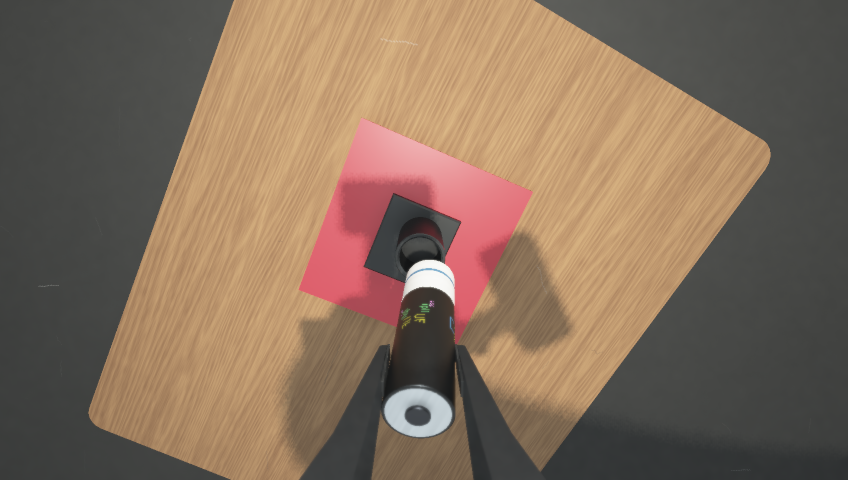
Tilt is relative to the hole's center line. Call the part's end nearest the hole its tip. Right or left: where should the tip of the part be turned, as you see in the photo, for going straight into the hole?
left

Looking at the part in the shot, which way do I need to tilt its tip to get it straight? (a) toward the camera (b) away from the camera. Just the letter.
b

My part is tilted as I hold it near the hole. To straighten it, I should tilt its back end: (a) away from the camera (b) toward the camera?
b

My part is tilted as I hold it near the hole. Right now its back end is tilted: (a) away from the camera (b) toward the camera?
a

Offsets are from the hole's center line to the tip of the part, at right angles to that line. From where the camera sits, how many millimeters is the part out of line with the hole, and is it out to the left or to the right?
5 mm, to the right

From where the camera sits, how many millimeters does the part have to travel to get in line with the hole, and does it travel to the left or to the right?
5 mm, to the left

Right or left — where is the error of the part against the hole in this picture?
Right
